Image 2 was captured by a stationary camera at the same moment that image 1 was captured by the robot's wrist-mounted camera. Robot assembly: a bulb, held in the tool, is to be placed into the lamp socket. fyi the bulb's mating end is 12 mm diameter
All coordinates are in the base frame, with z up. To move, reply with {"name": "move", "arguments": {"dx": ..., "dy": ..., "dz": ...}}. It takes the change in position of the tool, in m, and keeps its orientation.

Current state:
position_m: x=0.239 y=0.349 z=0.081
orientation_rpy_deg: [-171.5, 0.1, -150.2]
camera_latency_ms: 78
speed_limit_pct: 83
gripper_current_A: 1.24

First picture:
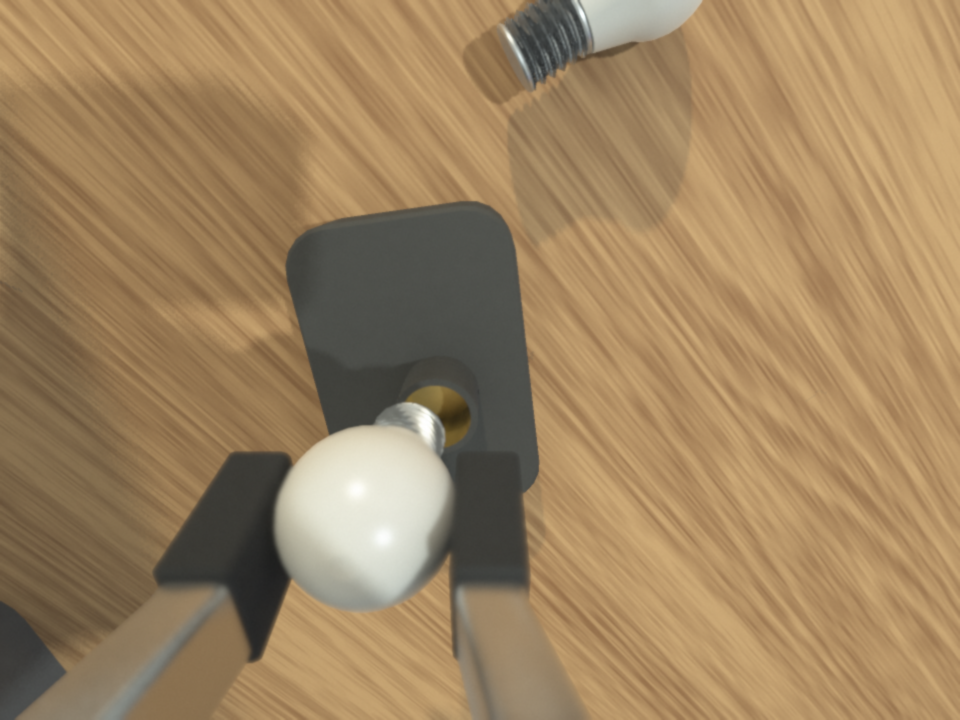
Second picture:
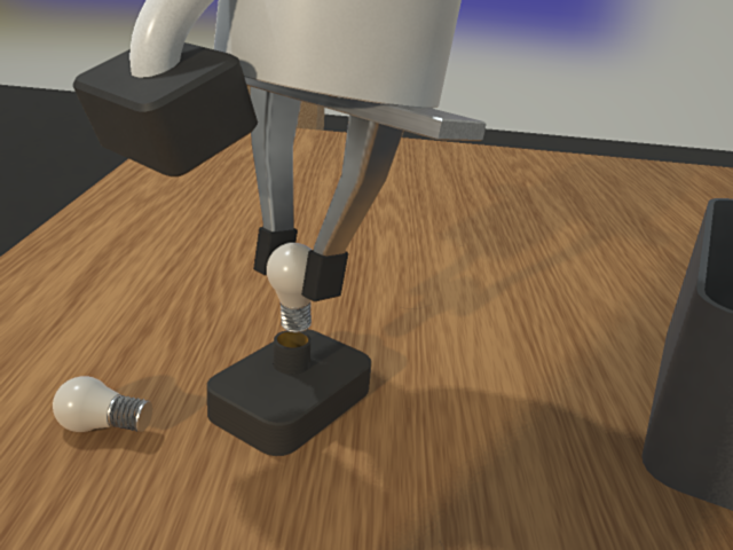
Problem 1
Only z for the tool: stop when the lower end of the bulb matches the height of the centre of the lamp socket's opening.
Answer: {"name": "move", "arguments": {"dx": 0.000, "dy": 0.000, "dz": -0.009}}
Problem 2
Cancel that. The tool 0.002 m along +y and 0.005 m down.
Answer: {"name": "move", "arguments": {"dx": 0.000, "dy": 0.002, "dz": -0.005}}
